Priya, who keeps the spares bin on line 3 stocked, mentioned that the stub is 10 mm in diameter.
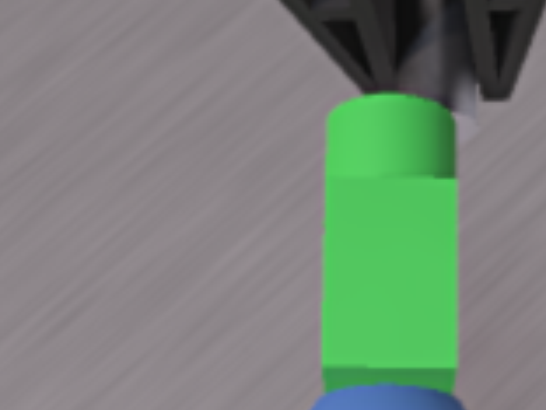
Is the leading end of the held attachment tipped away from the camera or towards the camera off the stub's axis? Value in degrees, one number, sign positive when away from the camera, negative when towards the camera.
2
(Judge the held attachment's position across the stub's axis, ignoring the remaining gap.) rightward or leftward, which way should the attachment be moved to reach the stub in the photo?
rightward
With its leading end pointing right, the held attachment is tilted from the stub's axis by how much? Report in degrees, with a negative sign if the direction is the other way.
1
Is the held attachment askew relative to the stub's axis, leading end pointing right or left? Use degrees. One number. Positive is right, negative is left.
1
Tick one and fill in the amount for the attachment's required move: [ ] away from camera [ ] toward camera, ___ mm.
Away from camera, 6.2 mm
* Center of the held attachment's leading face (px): (392, 122)
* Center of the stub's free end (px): (437, 129)
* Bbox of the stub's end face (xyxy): [396, 111, 478, 145]
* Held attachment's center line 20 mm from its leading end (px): (390, 283)
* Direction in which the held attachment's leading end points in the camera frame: [-0.01, -0.94, 0.33]
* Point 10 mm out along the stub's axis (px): (438, 206)
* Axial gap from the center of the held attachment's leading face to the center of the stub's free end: 1.9 mm
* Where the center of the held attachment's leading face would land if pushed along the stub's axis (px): (391, 107)
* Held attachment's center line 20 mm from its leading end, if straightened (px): (393, 285)
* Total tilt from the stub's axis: 2°
